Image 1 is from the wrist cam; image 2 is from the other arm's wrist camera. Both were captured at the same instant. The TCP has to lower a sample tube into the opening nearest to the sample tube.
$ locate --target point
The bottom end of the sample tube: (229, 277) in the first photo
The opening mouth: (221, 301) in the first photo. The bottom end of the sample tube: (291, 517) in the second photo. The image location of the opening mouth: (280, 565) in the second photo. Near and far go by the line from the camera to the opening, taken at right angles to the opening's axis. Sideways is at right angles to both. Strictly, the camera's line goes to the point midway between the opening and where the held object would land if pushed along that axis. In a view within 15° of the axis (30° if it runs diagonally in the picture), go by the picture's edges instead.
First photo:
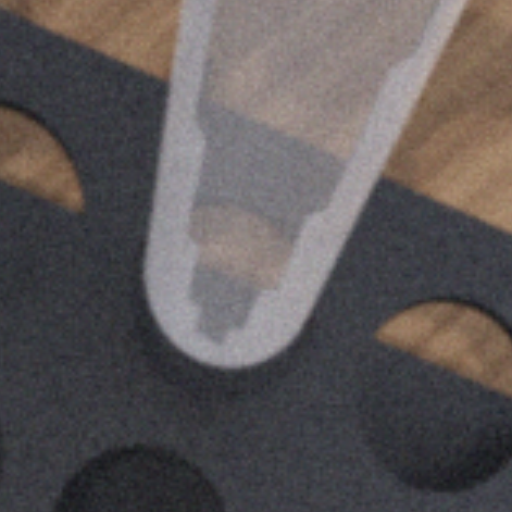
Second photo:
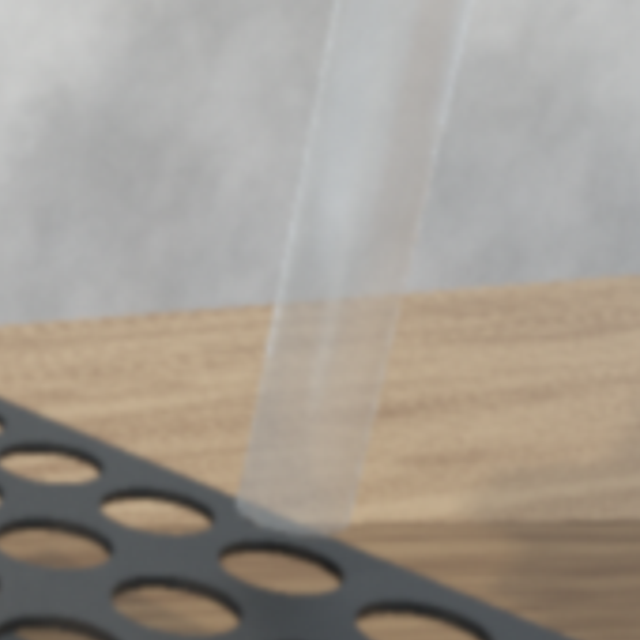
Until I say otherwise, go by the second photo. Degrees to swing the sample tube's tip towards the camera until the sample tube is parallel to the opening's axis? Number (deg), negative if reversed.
0.2
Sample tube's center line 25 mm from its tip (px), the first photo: (254, 197)
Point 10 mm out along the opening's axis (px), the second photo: (292, 513)
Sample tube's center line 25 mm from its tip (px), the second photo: (321, 379)
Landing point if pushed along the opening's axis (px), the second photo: (280, 565)
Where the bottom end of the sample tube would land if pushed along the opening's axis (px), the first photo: (221, 301)

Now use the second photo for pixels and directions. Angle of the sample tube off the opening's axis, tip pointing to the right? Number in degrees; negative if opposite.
0.3

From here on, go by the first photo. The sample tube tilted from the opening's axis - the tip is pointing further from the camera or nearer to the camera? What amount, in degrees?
Further, 0.3 degrees
